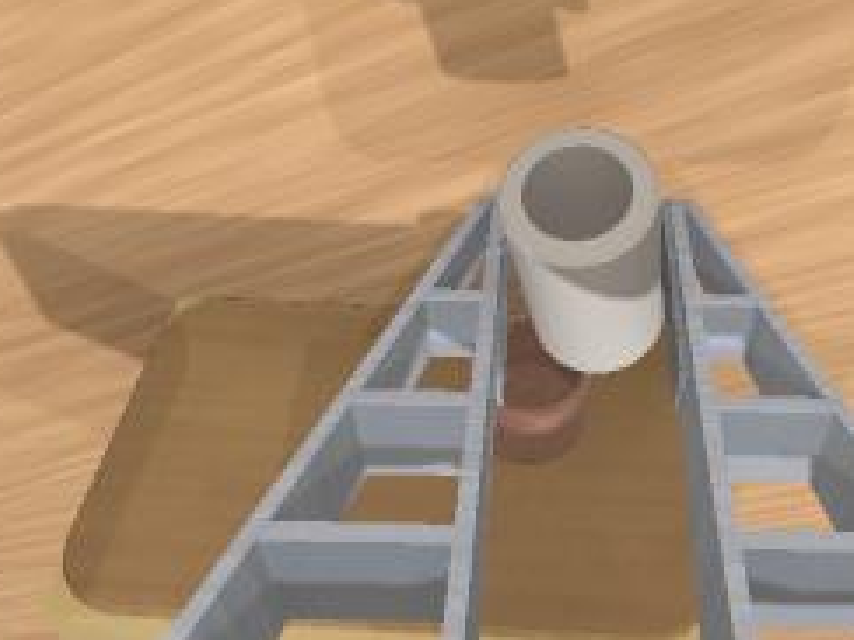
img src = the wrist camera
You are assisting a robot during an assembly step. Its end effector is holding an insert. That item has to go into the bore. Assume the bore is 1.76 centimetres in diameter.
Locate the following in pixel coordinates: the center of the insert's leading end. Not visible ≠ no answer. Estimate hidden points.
[598, 309]
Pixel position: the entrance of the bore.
[531, 362]
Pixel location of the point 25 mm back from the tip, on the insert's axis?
[581, 213]
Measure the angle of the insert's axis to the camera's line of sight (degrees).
25°
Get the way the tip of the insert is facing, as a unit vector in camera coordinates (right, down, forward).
[0.11, 0.57, 0.81]
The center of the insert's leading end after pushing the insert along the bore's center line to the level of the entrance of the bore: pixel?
[585, 427]
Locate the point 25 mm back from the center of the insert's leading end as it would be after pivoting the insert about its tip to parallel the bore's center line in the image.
[612, 173]
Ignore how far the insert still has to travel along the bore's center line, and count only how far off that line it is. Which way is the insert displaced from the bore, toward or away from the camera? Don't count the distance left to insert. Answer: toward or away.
toward
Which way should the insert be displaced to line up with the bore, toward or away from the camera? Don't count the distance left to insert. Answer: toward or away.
away
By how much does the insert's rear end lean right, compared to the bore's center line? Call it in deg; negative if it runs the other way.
-8
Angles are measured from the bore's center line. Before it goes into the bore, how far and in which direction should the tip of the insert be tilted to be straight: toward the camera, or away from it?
13° toward the camera
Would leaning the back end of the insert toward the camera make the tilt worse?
Yes
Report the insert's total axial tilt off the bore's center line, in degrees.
15°
